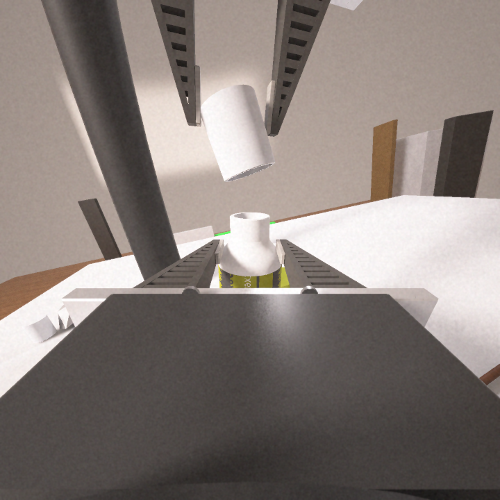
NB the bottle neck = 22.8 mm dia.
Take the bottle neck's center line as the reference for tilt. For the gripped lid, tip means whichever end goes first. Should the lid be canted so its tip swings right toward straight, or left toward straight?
Left
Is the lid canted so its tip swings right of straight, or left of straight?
Right
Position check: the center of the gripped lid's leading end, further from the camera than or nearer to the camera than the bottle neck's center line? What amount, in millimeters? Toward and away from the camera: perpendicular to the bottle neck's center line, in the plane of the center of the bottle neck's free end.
Unclear from this view: somewhere between 6 mm nearer and 8 mm further. A closer look or another angle would help.
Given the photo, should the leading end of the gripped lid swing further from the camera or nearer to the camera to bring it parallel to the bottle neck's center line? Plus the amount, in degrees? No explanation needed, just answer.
4° further
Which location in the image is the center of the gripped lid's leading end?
[249, 172]
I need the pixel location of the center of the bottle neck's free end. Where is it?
[249, 215]
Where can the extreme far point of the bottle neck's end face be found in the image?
[249, 212]
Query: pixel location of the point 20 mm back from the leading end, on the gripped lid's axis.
[236, 130]
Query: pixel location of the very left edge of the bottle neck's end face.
[230, 215]
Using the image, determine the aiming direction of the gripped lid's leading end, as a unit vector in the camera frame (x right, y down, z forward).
[0.33, 0.91, 0.27]
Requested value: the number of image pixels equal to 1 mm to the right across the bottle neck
1.8
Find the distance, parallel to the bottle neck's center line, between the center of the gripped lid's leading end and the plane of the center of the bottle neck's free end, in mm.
23 mm
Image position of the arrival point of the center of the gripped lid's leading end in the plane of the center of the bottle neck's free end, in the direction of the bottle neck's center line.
[249, 216]
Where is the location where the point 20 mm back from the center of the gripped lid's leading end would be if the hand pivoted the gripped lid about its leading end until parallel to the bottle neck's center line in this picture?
[249, 127]
